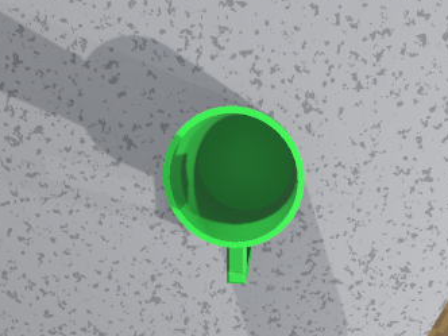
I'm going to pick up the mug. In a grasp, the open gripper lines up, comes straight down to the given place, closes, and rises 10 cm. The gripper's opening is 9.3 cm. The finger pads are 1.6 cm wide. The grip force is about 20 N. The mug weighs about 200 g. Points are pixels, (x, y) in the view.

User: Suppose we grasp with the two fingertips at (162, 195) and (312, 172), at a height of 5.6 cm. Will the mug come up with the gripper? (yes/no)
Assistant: yes
